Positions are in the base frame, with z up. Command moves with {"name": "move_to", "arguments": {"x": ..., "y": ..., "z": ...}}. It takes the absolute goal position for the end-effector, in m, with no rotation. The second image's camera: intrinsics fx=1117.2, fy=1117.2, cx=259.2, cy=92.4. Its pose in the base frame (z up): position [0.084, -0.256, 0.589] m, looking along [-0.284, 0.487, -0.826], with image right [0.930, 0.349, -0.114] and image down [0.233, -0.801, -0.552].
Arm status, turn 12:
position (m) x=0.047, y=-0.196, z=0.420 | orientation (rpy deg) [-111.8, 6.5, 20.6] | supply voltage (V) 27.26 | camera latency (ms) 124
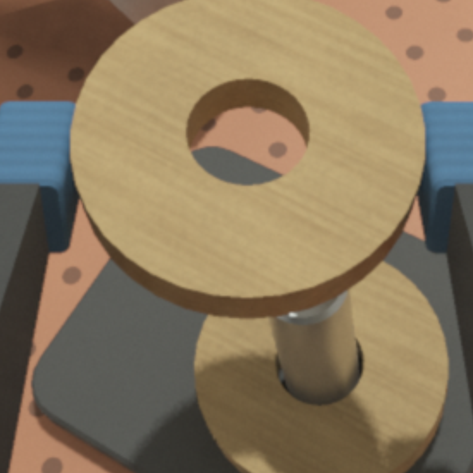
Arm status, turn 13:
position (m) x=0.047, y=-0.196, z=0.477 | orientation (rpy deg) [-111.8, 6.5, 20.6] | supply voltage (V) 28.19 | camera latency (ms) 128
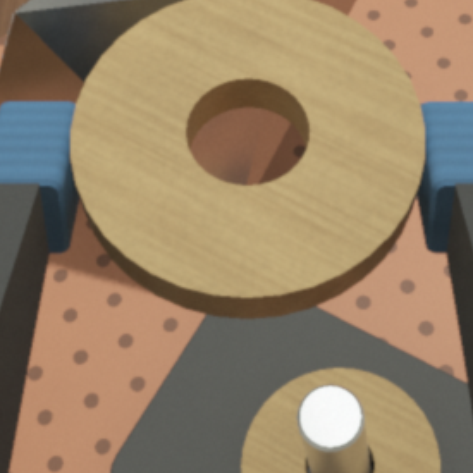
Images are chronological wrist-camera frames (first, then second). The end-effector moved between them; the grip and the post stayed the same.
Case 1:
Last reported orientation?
[-111.8, 6.5, 20.6]
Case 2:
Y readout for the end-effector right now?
-0.196 m
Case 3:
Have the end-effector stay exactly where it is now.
{"name": "move_to", "arguments": {"x": 0.047, "y": -0.196, "z": 0.477}}
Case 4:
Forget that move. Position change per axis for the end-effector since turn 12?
x=0.000, y=0.000, z=0.057
